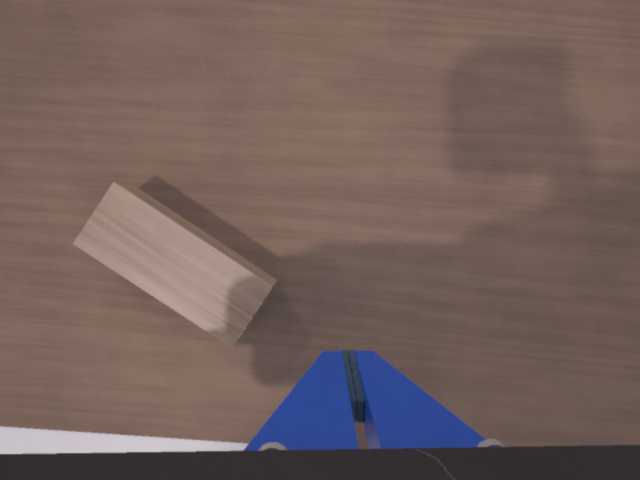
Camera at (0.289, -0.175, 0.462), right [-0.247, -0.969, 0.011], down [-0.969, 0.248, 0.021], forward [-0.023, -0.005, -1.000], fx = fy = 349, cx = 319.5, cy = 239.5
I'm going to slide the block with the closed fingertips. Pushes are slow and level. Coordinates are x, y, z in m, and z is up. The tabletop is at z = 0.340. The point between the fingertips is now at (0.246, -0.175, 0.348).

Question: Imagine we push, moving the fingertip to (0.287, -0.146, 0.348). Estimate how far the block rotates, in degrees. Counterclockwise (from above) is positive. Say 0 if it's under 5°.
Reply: 13
